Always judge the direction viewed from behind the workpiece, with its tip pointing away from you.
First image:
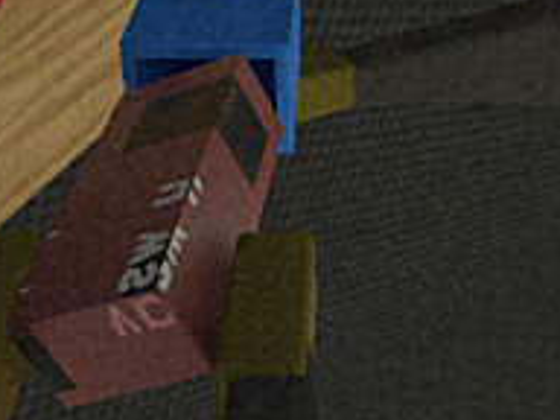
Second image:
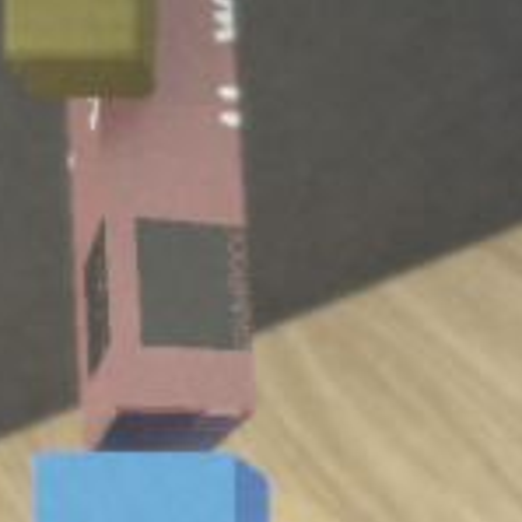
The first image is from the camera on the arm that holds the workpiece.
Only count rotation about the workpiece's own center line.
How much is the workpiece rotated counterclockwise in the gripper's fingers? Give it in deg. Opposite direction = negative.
23
